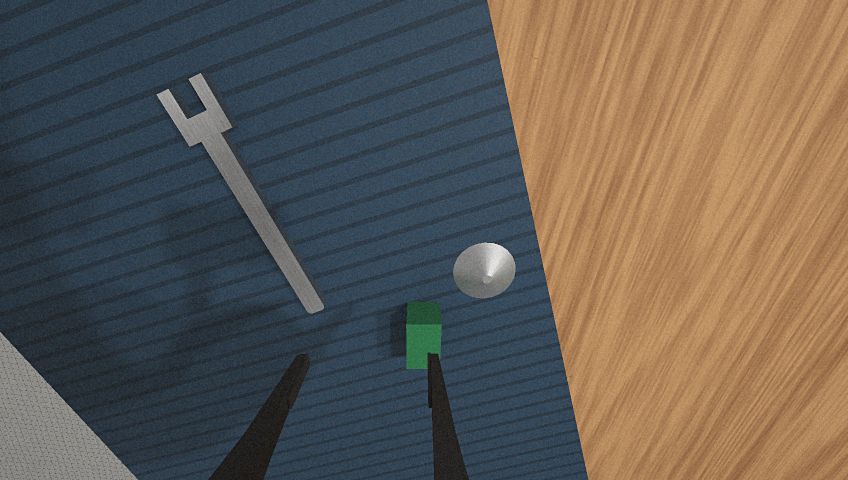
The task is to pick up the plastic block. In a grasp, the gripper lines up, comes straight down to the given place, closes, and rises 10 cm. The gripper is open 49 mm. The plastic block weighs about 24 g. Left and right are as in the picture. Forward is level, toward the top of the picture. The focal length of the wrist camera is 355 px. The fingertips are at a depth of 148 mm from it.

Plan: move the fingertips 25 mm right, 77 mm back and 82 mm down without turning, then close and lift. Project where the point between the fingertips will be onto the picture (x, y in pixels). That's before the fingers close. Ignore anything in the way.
(425, 365)

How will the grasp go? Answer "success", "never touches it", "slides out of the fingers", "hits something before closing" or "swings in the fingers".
never touches it

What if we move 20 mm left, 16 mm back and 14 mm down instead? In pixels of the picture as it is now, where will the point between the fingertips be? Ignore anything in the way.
(331, 364)

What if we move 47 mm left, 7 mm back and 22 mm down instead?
(278, 338)

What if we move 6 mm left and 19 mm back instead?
(357, 393)

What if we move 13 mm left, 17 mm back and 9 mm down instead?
(345, 374)

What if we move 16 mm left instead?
(328, 358)

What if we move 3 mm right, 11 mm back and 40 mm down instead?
(385, 322)

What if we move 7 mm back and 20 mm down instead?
(375, 340)

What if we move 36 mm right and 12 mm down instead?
(452, 339)
